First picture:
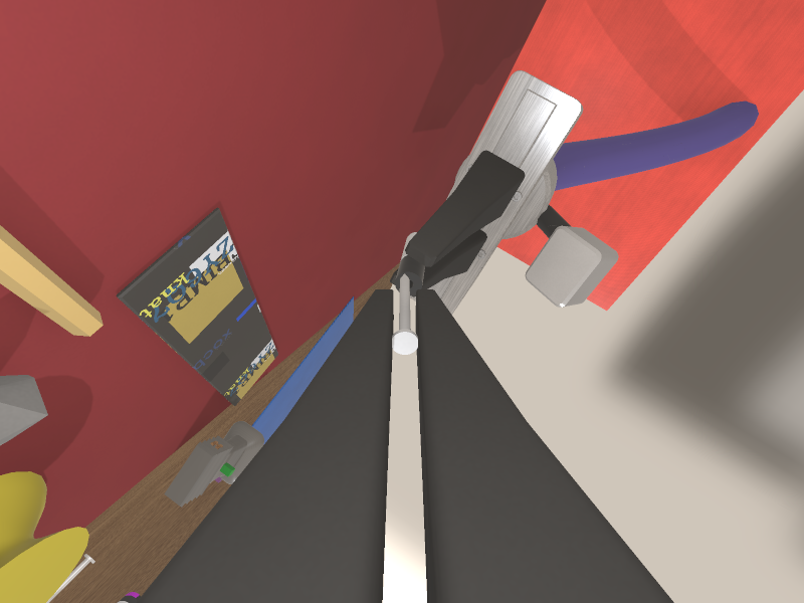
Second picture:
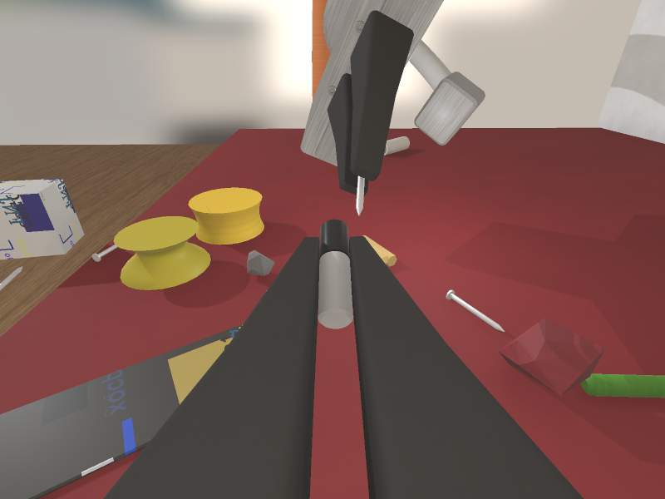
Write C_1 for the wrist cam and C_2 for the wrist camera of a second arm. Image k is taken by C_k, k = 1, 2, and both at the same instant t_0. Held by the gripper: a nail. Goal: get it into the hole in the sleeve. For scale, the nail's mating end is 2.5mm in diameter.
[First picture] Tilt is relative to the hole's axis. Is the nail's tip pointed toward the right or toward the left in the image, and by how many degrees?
Toward the left, 6°

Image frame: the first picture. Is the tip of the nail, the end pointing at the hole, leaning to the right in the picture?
No

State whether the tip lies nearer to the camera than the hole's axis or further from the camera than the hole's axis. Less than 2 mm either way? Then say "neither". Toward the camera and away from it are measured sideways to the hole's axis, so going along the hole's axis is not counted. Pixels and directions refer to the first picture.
nearer

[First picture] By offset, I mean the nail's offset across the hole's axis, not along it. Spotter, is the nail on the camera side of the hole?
Yes

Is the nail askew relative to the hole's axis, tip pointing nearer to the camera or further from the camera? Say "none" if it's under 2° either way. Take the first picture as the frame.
further
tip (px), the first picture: (404, 274)
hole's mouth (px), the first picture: (408, 284)
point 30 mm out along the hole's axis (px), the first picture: (395, 345)
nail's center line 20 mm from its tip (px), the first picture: (404, 311)
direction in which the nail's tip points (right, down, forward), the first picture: [0.00, -0.47, 0.88]
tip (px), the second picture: (358, 215)
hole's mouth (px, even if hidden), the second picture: (334, 229)
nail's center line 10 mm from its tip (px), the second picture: (360, 194)
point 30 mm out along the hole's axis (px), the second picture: (333, 173)
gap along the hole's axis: 11 mm
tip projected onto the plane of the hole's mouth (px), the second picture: (361, 238)
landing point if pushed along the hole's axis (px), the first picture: (408, 256)
